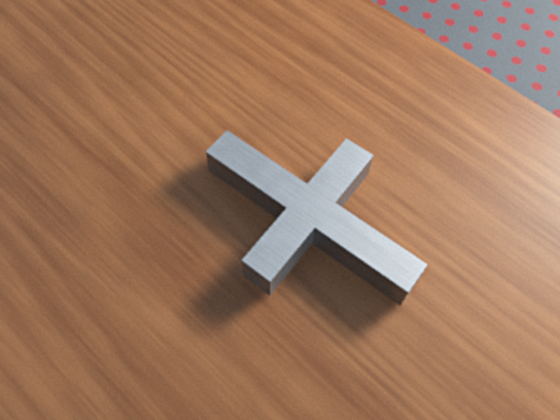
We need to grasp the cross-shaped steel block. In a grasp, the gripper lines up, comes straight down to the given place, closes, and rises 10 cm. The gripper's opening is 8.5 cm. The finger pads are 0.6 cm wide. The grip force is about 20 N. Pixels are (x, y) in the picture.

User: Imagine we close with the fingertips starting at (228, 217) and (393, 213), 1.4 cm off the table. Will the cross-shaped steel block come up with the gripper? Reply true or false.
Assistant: true
